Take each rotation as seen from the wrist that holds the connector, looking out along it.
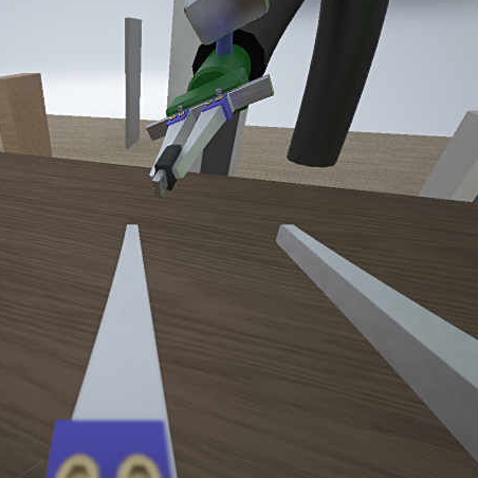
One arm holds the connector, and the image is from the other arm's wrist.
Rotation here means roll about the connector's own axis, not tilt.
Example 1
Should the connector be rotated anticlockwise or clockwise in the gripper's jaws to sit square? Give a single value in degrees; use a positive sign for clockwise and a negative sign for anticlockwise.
+19
